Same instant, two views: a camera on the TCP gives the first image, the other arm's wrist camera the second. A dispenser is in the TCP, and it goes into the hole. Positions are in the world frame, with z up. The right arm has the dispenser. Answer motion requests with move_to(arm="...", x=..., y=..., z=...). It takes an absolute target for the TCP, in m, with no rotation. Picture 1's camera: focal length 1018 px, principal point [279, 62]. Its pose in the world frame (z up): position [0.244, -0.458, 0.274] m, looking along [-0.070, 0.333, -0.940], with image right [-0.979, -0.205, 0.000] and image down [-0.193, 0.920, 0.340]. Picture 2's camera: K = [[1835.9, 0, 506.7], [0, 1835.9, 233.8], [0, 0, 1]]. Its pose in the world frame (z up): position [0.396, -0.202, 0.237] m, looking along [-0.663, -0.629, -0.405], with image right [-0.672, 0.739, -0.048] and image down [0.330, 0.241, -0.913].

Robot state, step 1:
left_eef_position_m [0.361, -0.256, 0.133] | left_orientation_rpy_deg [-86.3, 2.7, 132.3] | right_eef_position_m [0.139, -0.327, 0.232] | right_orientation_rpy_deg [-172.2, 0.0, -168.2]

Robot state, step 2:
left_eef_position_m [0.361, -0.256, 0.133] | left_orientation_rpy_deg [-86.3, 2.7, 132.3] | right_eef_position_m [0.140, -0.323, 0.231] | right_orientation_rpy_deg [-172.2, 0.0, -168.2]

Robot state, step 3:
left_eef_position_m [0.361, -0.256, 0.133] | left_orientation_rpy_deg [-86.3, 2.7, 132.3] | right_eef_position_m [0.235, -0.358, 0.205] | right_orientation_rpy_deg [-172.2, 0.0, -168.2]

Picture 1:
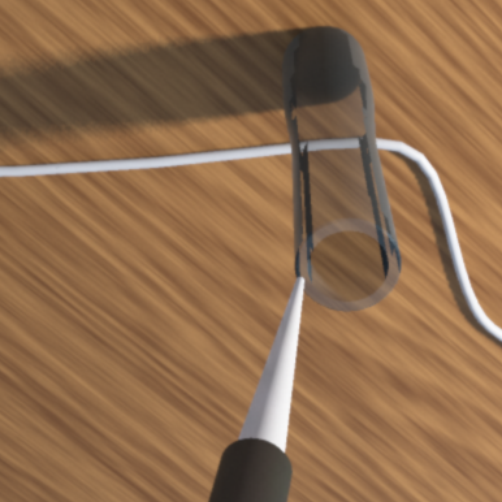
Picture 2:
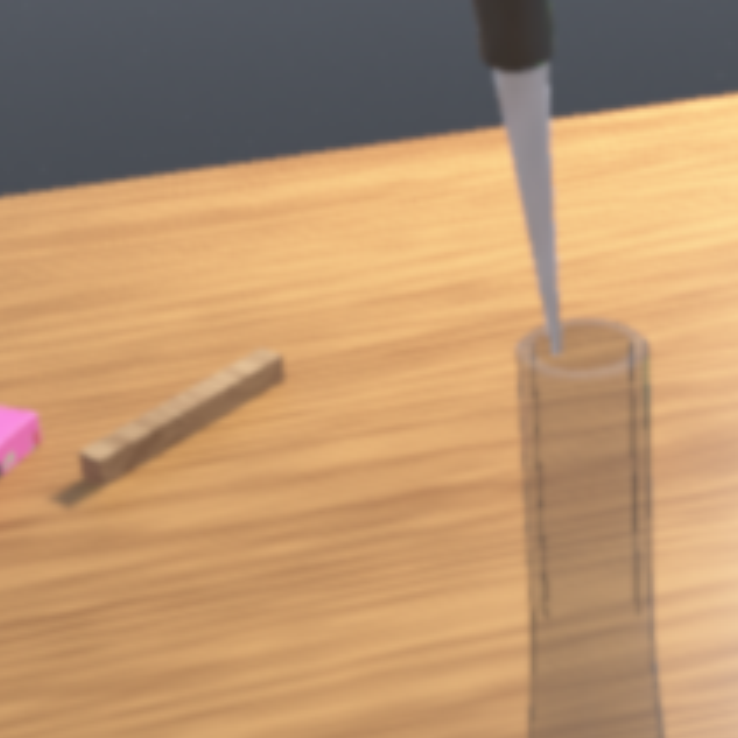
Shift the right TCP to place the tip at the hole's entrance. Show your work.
Now at [0.235, -0.358, 0.205]
Move by [-0.009, -0.003, -0.003]
x: 0.235 - 0.009 = 0.226
y: -0.358 - 0.003 = -0.361
z: 0.205 - 0.003 = 0.202
=> move_to(arm="right", x=0.226, y=-0.361, z=0.202)
